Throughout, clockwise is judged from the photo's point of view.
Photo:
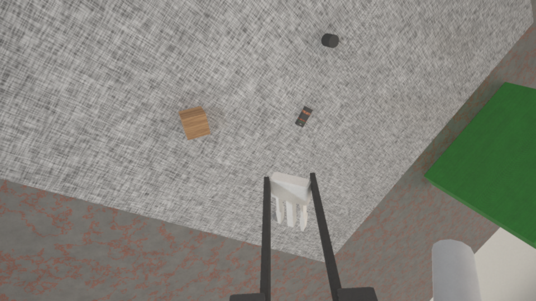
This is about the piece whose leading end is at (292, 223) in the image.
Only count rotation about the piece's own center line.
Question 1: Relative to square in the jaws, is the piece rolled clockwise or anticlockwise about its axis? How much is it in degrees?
25 degrees clockwise

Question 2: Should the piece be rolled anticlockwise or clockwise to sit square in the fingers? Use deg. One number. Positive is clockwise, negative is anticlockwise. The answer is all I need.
-25
